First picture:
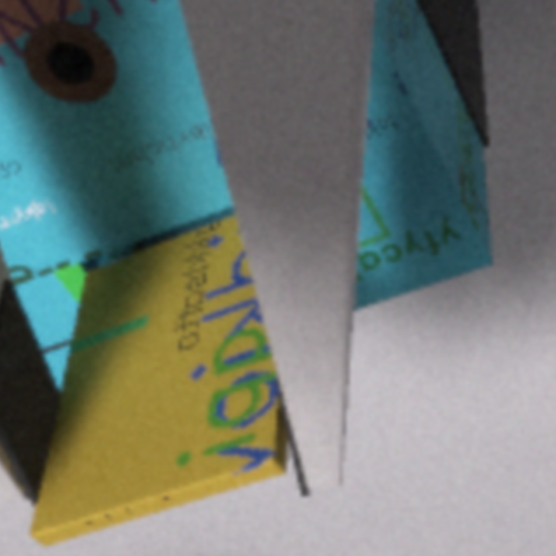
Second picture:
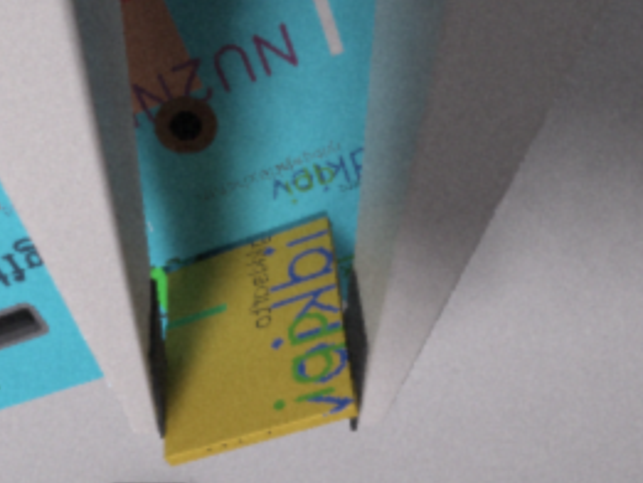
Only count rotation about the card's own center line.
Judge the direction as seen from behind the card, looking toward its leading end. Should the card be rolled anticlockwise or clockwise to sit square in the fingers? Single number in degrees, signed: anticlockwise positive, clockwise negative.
-22
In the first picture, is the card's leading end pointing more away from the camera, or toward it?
Away
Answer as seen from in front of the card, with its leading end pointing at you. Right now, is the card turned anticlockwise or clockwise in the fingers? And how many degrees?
22° clockwise
